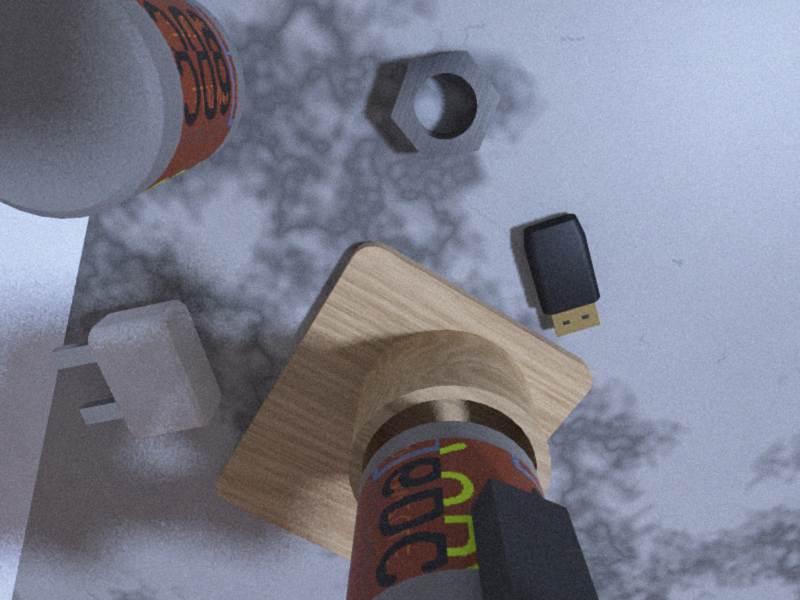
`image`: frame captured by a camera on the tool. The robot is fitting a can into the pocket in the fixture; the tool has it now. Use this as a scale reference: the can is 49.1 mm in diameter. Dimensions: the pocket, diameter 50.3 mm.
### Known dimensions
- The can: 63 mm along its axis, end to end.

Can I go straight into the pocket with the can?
Yes. It's lined up and straight, so push it straight in.
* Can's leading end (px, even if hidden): (448, 492)
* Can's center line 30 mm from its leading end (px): (456, 581)
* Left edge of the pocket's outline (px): (362, 478)
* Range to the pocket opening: 17.8 cm
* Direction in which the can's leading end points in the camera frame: [0.02, -0.37, 0.93]
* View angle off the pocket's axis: 39.1 degrees
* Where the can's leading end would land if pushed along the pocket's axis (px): (447, 472)
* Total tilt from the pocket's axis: 1.1 degrees
